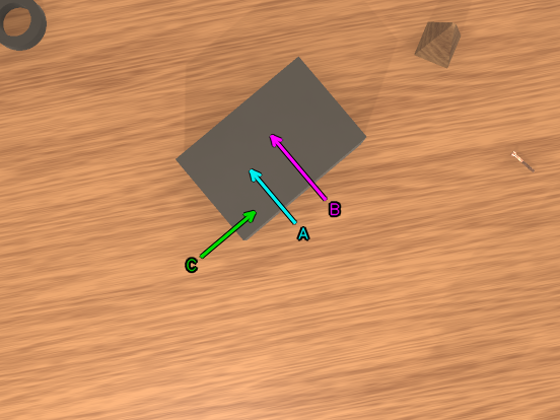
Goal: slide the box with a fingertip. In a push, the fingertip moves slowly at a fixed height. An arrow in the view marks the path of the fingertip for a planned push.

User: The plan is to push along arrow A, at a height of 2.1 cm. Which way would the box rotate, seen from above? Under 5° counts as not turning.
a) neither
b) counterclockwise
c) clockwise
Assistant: c
